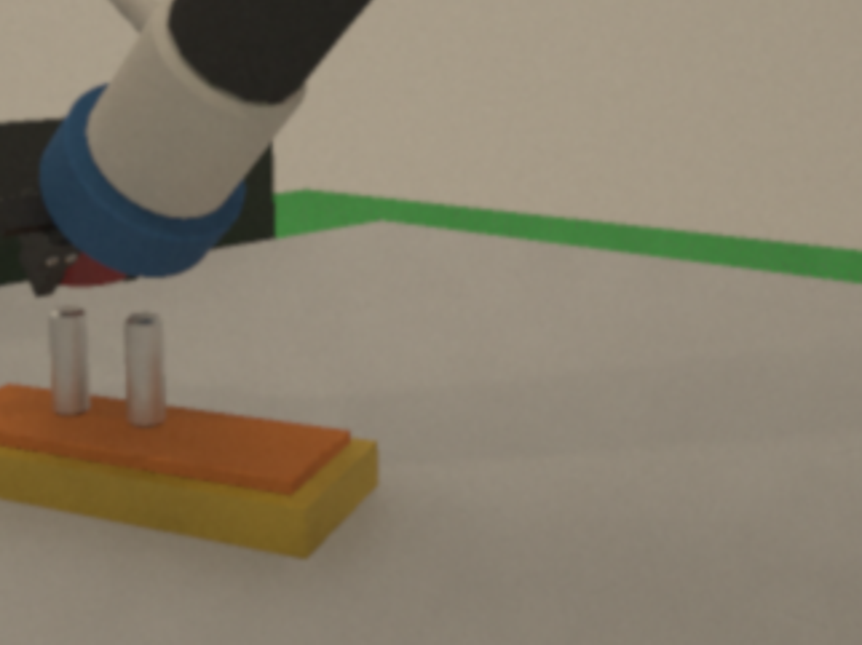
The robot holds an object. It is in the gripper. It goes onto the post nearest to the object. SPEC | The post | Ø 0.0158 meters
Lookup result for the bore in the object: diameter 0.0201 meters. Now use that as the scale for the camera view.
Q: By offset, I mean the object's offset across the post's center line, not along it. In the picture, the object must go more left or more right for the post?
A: More left
